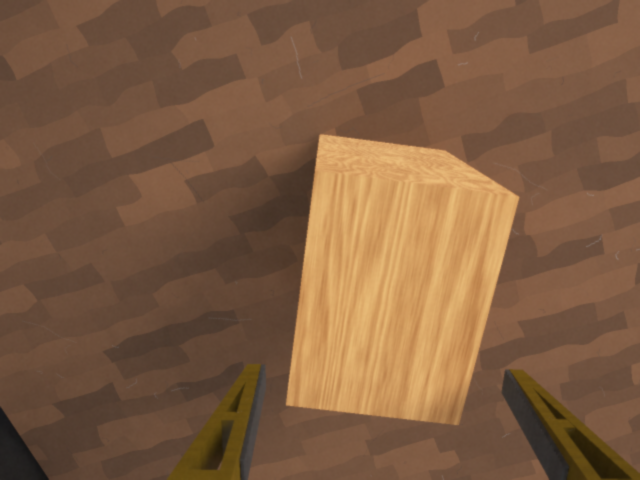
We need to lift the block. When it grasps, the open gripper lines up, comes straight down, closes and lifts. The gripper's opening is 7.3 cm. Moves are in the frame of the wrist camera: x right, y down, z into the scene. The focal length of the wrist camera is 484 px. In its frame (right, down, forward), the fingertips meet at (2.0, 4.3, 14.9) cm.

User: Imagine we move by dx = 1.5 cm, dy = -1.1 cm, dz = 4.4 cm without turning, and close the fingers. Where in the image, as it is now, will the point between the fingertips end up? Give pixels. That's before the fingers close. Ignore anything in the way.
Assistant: (407, 318)

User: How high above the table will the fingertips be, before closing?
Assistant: 4.3 cm

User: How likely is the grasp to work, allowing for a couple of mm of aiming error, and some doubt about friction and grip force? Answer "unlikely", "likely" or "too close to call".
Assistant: unlikely

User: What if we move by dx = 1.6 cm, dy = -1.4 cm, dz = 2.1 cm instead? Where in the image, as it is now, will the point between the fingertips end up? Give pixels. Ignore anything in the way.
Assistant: (420, 322)

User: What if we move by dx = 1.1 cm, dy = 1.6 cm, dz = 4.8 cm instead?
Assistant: (394, 385)
